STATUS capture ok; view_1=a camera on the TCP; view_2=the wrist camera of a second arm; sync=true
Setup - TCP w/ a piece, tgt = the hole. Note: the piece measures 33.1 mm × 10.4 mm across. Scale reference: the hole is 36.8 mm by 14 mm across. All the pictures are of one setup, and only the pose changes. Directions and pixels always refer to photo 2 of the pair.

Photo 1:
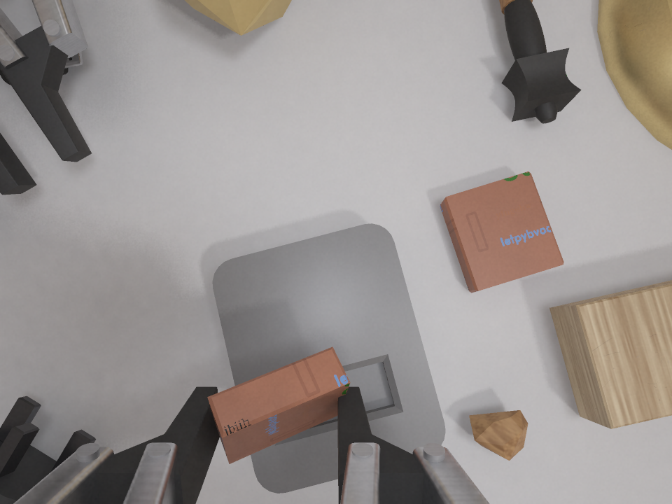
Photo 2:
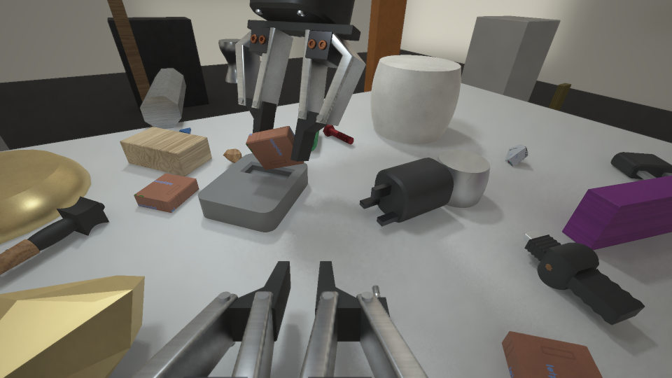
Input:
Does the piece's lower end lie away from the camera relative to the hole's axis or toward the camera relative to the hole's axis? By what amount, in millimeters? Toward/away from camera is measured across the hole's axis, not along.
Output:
Toward, 7 mm
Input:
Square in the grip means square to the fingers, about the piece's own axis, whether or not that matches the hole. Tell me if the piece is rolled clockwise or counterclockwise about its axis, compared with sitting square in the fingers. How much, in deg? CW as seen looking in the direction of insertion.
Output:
Counterclockwise, 25 degrees
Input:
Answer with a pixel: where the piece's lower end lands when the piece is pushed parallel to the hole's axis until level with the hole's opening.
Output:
(286, 173)

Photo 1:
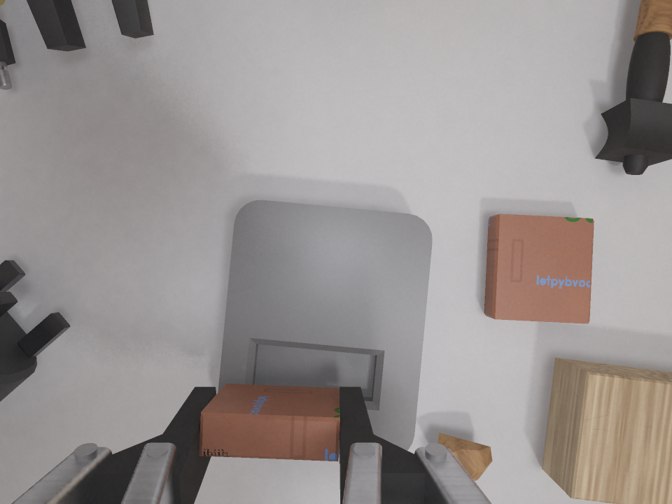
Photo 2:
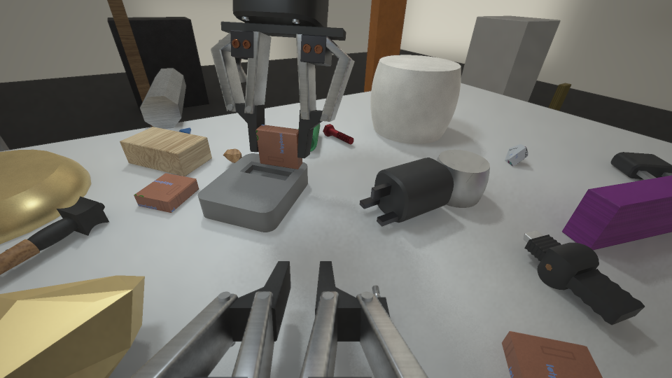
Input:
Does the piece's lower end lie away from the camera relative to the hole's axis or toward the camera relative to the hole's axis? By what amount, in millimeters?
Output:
Away, 3 mm
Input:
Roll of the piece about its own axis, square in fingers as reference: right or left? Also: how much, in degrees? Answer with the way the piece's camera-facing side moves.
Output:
Left, 2 degrees
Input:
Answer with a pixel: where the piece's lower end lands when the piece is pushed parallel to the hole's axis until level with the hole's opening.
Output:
(281, 167)
